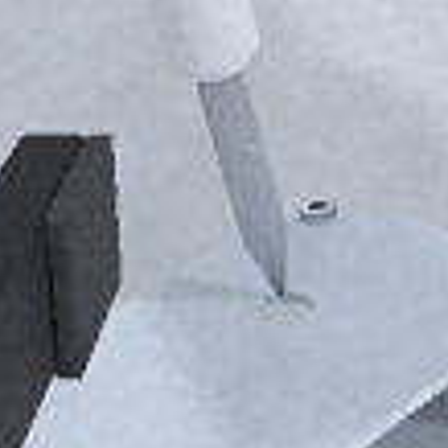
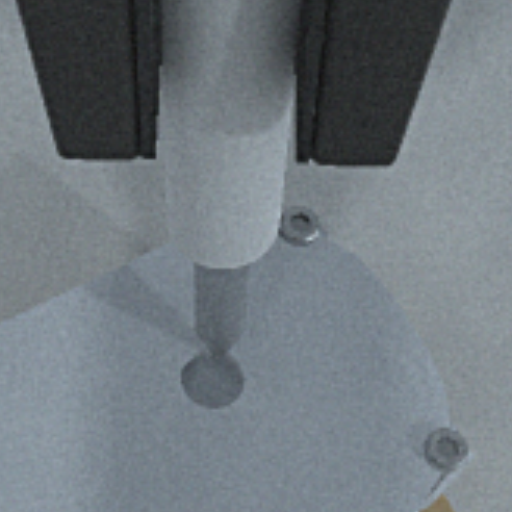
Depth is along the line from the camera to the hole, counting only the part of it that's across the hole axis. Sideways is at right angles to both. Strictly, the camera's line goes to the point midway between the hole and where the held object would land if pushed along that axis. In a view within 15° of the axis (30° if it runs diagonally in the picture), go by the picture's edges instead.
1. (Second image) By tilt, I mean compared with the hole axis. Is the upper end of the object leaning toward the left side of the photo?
Yes
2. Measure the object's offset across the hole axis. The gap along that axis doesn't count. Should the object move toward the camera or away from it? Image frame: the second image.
toward
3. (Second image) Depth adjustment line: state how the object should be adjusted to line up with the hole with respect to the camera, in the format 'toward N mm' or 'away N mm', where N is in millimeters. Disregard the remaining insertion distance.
toward 2.8 mm
